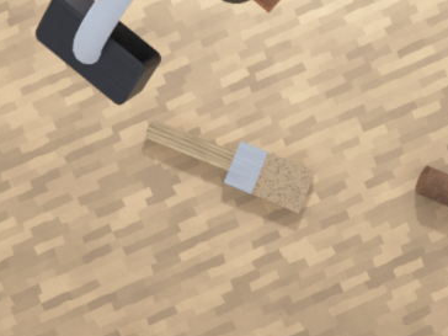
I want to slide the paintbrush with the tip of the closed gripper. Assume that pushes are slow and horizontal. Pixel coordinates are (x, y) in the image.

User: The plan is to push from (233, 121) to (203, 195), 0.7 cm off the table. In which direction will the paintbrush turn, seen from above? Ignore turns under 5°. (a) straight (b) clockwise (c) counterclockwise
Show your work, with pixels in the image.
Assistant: In the image, it goes mostly down.
The center of mass is at (238, 164).
The push's line passes left of the center of mass.
Pushing down, left of the center of mass, turns it counterclockwise.
Answer: c
